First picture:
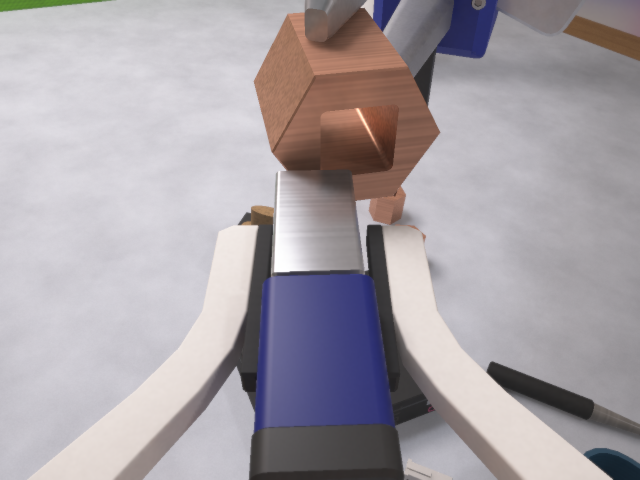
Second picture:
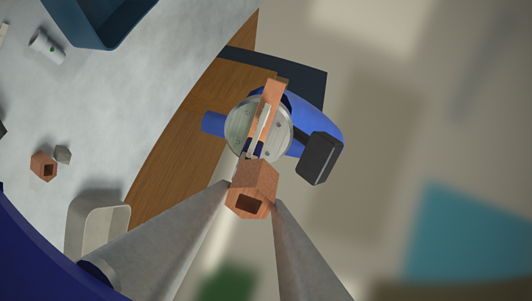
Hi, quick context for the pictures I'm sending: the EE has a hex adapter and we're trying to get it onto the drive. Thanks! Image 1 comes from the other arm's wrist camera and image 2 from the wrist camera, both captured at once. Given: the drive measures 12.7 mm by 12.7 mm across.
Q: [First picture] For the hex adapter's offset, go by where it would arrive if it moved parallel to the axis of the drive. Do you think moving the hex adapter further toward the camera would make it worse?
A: Yes
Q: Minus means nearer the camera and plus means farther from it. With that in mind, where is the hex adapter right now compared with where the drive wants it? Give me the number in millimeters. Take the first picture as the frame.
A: -7.8 mm
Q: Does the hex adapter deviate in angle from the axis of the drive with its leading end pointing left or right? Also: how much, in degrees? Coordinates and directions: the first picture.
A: Right, 9.8 degrees
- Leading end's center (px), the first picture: (358, 143)
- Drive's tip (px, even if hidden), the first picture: (313, 195)
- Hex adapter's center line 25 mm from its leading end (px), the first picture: (326, 76)
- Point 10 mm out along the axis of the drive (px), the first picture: (312, 162)
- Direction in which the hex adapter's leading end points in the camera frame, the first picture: [0.20, 0.66, -0.72]
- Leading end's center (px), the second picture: (257, 174)
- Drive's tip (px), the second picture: (241, 177)
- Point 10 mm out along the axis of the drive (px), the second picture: (238, 185)
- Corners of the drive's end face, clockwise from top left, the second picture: (236, 168), (251, 173), (247, 185), (232, 180)
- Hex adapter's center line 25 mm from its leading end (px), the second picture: (248, 203)
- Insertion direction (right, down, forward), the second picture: [0.12, -0.40, 0.91]
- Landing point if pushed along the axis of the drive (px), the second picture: (257, 172)
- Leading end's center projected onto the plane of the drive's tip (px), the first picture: (360, 153)
